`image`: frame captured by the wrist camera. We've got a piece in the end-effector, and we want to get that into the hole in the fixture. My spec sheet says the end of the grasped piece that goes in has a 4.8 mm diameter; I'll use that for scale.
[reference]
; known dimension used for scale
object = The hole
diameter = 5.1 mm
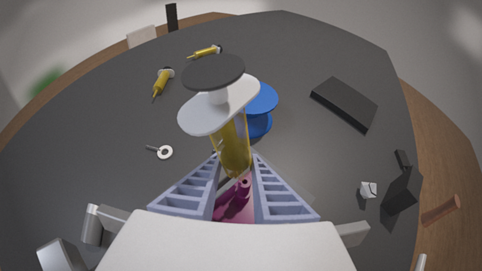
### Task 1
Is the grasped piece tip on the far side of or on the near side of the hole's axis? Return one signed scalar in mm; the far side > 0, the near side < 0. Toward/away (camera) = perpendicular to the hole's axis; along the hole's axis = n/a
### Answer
-0.7
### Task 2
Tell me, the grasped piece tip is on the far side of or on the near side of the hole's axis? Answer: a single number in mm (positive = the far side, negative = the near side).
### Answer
-0.7
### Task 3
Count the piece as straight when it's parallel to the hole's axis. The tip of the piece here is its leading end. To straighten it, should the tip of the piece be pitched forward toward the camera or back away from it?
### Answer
The tip should be pitched forward toward the camera.
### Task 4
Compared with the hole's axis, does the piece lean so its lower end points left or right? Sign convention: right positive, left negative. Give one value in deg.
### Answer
9
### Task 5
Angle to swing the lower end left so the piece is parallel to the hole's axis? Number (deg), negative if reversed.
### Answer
9
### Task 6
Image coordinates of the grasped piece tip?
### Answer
(241, 179)
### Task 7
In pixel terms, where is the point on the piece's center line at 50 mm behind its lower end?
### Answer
(232, 147)
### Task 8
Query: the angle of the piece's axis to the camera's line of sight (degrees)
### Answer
23 degrees
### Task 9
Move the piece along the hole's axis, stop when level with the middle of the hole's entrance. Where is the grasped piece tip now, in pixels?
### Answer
(241, 181)
